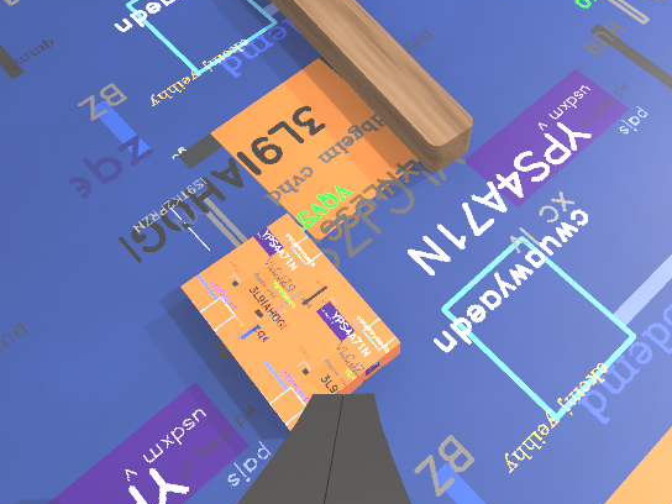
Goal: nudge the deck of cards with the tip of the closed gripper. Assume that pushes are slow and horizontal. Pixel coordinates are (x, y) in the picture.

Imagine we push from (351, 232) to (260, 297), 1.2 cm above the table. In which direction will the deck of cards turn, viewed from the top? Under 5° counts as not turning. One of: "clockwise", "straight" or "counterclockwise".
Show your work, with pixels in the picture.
In the picture, it goes mostly left.
The center of mass is at (291, 320).
The push's line passes above the center of mass.
Pushing left, above the center of mass, turns it counterclockwise.
Answer: counterclockwise
